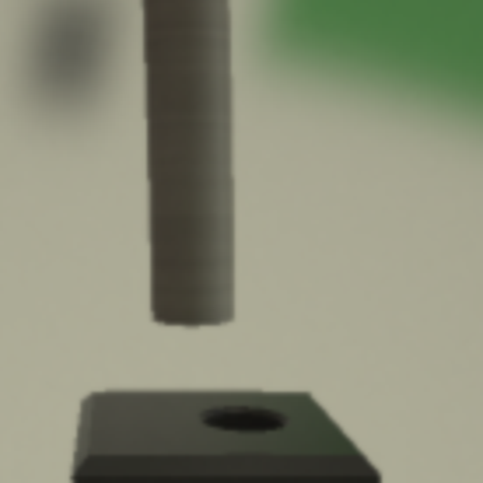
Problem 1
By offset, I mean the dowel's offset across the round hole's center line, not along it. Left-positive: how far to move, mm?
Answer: -6 mm
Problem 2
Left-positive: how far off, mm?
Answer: 6 mm
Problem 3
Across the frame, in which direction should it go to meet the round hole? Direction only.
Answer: right
